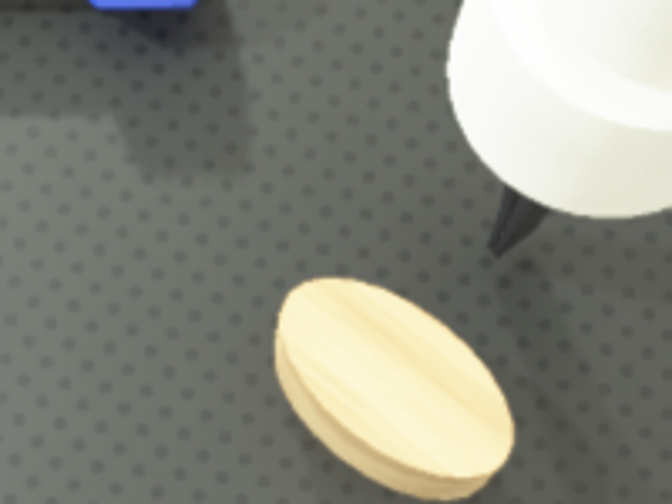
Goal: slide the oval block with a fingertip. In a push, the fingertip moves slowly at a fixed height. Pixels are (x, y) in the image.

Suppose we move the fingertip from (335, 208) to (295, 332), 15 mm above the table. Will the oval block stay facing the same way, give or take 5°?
No.
